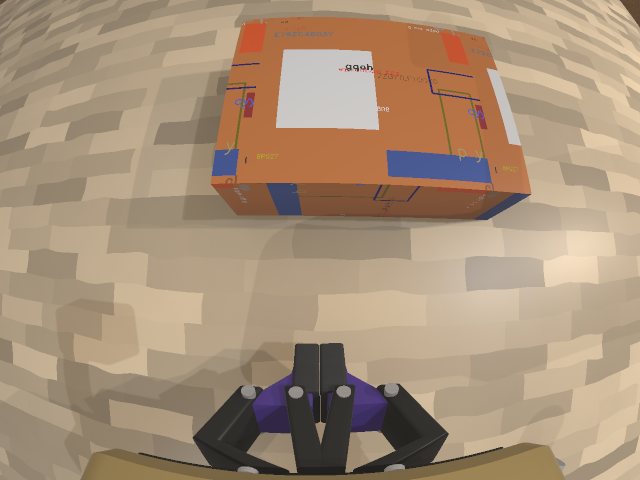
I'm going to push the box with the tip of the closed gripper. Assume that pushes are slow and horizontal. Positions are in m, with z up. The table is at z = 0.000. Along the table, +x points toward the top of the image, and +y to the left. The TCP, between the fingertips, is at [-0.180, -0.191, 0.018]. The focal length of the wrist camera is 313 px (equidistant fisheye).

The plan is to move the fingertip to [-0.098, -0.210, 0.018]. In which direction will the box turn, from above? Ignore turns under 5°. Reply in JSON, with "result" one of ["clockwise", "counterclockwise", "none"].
{"result": "none"}

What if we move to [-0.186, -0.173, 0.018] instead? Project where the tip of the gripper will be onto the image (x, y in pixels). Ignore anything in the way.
[272, 373]

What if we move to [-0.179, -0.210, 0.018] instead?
[367, 357]
